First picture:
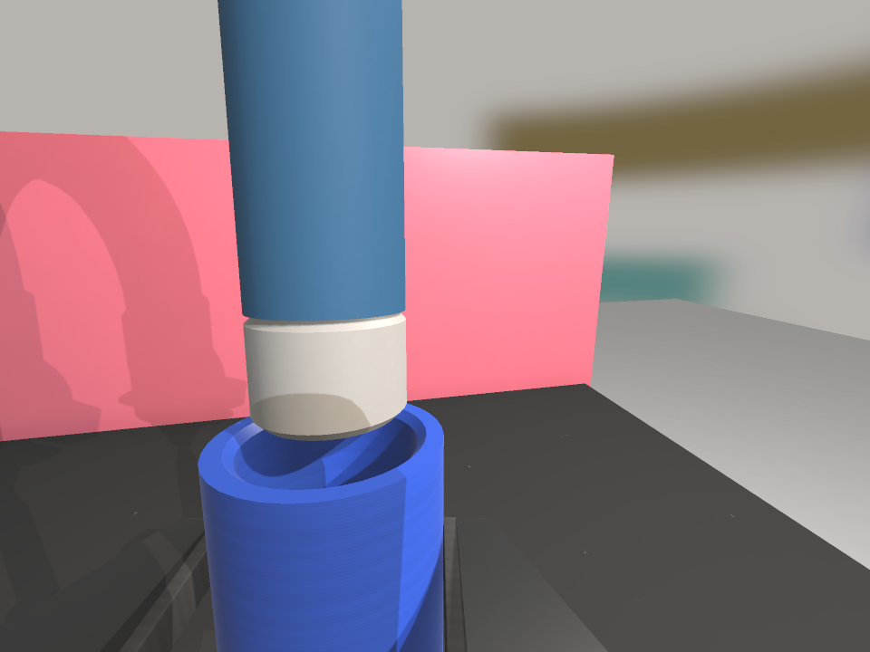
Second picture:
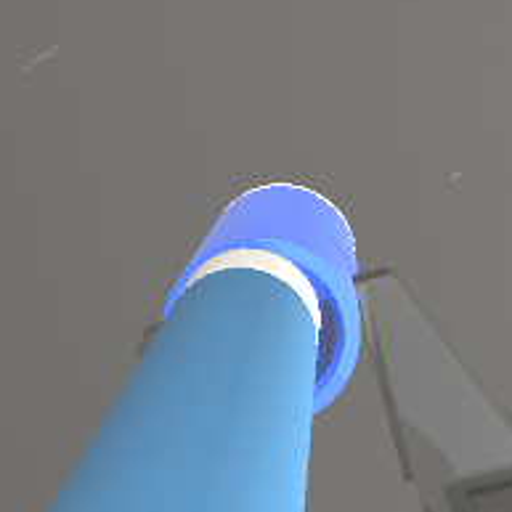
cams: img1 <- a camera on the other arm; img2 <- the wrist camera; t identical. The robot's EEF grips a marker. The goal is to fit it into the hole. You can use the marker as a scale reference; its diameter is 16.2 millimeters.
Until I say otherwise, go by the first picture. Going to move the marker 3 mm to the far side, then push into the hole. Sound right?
No. That move goes the wrong way. Shift the marker 3 mm to the near side. Then push it straight in.
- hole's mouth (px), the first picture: x=330, y=434
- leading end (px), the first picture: x=332, y=411
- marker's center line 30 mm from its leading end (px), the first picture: x=320, y=117
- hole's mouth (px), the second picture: x=261, y=335
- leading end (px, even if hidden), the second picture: x=249, y=315
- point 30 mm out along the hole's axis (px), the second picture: x=238, y=421
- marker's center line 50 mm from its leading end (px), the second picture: x=194, y=484
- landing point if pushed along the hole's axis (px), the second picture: x=250, y=312
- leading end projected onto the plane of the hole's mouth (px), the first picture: x=333, y=423

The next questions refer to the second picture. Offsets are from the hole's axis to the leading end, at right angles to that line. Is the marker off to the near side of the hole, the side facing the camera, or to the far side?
near

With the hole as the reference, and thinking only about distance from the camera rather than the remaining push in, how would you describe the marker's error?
Closer to the camera than the target
